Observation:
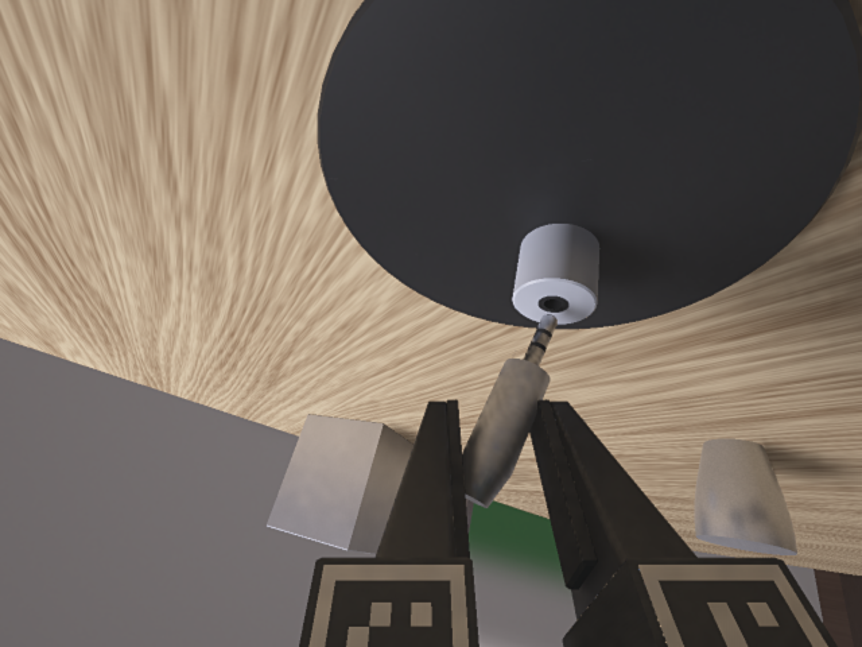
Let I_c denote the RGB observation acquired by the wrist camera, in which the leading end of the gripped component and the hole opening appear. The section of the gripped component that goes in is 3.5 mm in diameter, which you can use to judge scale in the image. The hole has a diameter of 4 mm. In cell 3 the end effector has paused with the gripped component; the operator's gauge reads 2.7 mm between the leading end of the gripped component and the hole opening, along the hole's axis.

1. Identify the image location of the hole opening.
(553, 304)

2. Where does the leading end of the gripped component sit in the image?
(550, 317)

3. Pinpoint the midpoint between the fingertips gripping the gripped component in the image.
(494, 414)

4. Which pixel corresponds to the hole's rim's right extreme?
(563, 305)

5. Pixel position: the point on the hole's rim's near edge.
(553, 299)

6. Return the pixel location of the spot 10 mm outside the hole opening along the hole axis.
(549, 344)

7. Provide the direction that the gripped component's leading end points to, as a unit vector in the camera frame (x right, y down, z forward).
[0.46, -0.80, 0.38]

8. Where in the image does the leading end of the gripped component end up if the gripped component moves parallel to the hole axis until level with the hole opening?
(551, 307)

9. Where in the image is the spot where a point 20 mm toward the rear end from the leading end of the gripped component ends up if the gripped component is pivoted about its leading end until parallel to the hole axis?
(541, 405)

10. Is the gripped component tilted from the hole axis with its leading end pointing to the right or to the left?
right

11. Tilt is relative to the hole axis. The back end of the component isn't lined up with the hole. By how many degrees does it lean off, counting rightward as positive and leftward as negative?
-14°
